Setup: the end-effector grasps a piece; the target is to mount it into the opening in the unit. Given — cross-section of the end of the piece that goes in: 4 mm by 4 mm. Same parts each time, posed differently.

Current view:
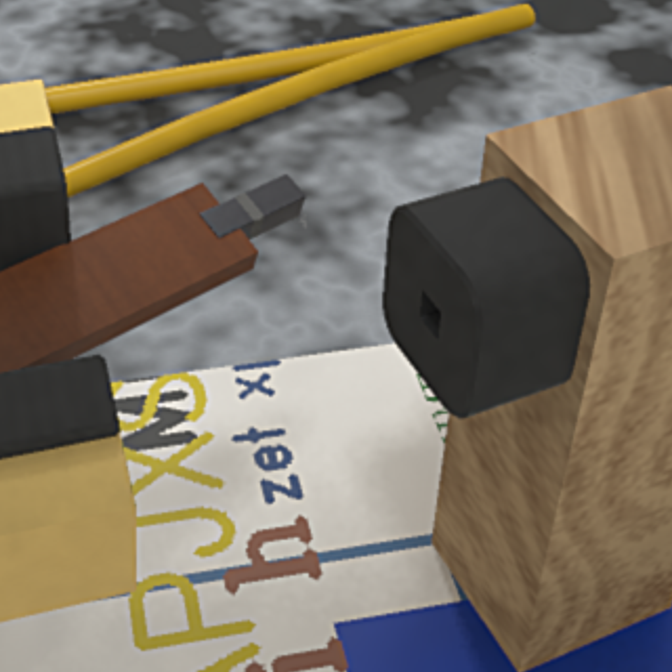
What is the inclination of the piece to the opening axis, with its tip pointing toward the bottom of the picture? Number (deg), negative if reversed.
-9
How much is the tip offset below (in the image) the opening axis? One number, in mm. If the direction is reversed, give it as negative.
-17.5
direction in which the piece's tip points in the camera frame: [0.78, -0.39, 0.48]
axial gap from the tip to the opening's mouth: 7.3 mm

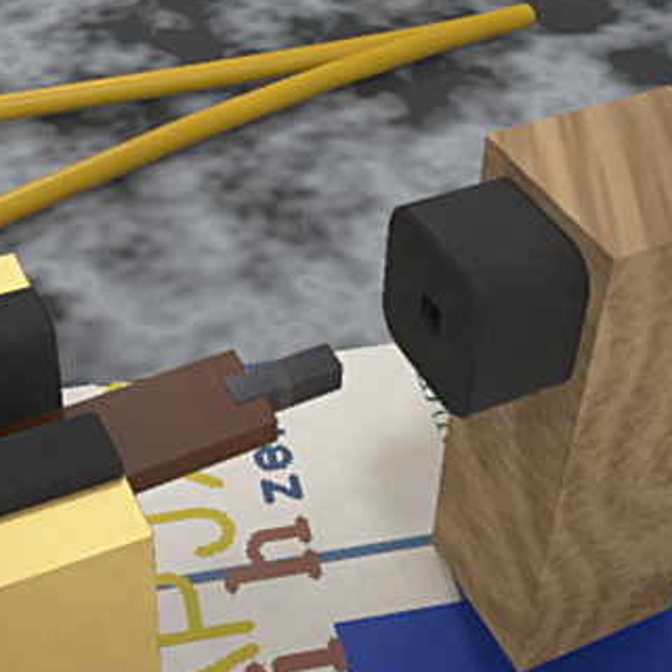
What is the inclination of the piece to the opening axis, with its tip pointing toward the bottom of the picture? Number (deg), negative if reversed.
-2
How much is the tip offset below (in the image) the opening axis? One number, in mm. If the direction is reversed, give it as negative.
2.1
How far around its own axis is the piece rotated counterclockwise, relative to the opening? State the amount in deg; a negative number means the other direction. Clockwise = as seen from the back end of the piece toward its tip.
-3
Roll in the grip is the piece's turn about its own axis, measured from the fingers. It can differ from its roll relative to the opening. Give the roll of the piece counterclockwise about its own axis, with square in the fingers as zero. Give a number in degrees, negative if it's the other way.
-4
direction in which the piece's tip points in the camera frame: [0.89, -0.29, 0.35]
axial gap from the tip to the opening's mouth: 11.8 mm

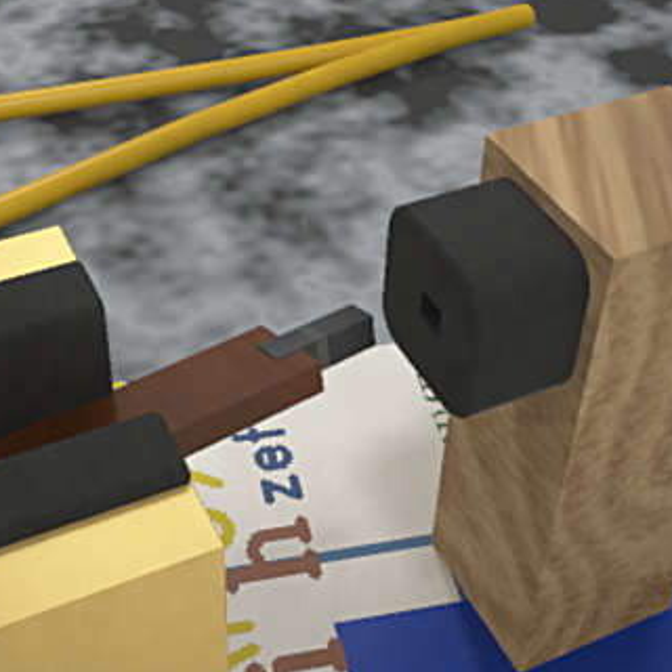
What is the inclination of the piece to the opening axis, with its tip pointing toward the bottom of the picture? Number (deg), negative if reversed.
-6
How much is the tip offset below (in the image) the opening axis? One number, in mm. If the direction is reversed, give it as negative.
-1.2
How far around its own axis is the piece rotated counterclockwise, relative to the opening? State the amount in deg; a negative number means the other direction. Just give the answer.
15
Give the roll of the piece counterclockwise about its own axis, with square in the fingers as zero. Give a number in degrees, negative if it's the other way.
15
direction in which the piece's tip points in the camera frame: [0.82, -0.34, 0.46]
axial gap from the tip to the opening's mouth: 7.7 mm

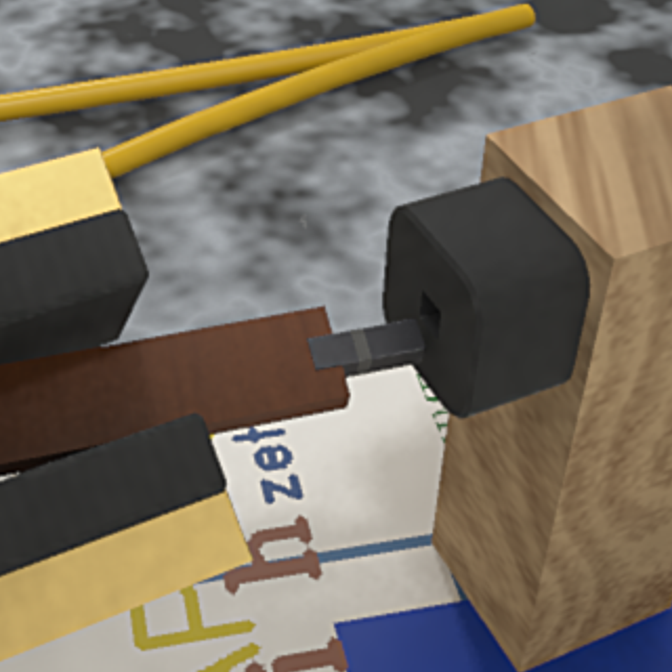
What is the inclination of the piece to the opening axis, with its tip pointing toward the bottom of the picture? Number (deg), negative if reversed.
7
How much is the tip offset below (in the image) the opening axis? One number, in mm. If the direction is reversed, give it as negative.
2.4
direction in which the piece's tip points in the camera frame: [0.97, -0.17, 0.18]
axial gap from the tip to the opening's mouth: 1.4 mm

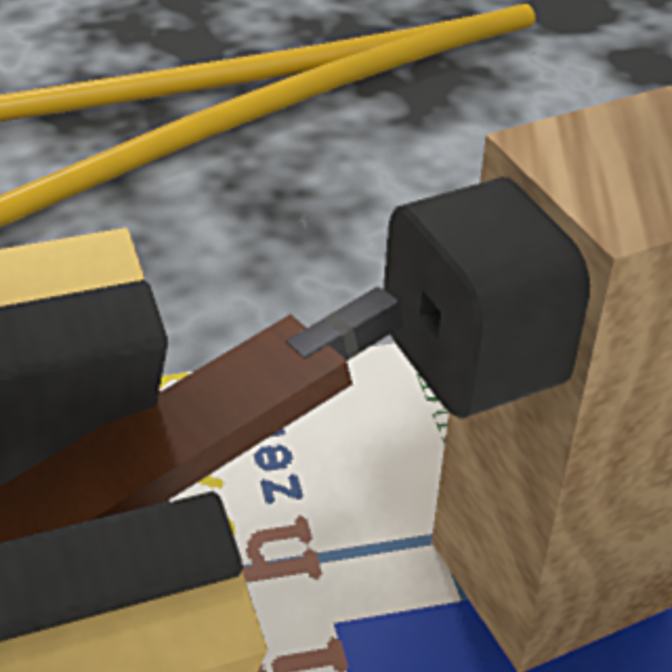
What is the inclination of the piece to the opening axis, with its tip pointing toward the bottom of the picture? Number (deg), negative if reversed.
-13
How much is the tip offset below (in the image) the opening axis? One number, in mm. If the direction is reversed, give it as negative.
-2.3
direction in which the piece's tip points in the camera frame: [0.82, -0.47, 0.33]
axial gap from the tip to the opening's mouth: 3.5 mm

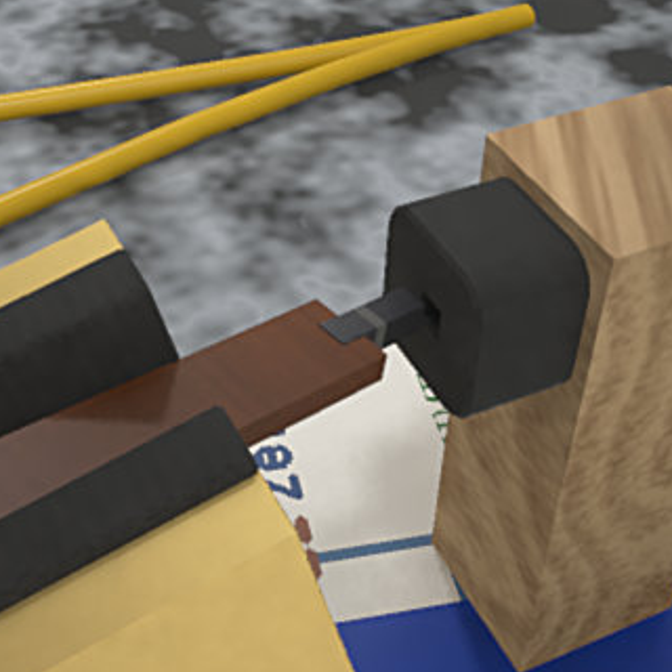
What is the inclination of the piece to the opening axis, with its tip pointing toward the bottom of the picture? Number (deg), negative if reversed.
-6
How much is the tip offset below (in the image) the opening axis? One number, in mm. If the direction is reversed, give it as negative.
-1.3
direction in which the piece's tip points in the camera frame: [0.75, -0.30, 0.59]
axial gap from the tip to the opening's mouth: 1.5 mm

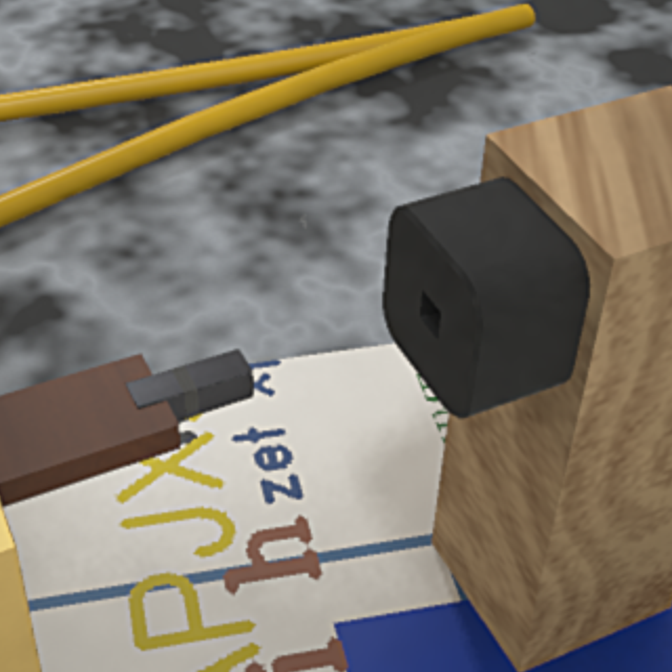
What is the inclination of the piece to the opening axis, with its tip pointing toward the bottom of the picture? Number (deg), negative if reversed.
0
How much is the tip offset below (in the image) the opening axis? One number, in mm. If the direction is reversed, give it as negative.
0.0
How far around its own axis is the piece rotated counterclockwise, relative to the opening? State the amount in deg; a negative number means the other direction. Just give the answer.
0
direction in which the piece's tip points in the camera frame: [0.91, -0.26, 0.33]
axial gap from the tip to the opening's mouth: 22.2 mm
